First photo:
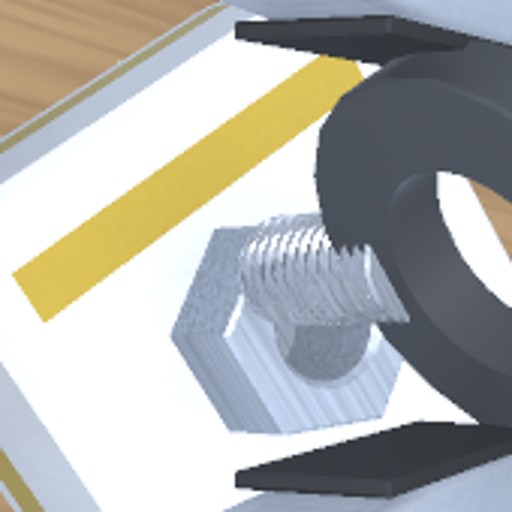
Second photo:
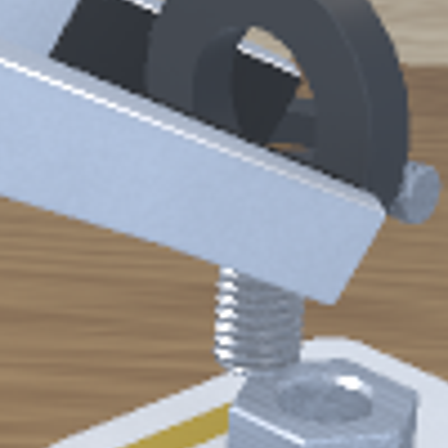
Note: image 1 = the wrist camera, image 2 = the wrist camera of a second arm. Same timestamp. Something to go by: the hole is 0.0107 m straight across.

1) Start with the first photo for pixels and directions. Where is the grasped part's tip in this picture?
(282, 270)
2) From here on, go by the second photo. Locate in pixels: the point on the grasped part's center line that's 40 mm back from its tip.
(278, 18)
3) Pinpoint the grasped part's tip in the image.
(256, 359)
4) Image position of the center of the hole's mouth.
(325, 397)
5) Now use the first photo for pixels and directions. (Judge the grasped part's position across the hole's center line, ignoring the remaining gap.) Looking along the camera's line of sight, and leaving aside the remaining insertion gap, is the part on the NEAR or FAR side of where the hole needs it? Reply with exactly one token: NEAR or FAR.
NEAR
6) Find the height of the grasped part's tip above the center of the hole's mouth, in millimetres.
3 mm
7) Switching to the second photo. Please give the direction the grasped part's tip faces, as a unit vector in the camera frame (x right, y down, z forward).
[-0.07, 0.93, 0.36]
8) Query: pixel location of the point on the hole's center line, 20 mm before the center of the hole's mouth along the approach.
(338, 232)
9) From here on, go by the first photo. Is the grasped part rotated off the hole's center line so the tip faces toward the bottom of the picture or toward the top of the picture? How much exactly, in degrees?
0 degrees
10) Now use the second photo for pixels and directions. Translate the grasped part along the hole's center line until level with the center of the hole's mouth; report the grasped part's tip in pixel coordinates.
(255, 380)
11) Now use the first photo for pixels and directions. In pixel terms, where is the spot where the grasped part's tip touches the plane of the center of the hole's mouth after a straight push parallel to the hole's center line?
(265, 271)
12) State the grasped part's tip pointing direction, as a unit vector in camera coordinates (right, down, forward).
[-0.71, 0.06, 0.70]
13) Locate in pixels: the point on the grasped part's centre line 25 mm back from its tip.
(464, 259)
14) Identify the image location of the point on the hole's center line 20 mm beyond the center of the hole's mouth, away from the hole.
(469, 322)
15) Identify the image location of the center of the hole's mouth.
(329, 323)
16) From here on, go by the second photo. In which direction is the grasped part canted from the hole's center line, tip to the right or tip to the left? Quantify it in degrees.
0 degrees
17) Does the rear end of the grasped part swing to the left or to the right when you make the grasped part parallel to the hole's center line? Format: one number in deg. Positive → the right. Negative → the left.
0
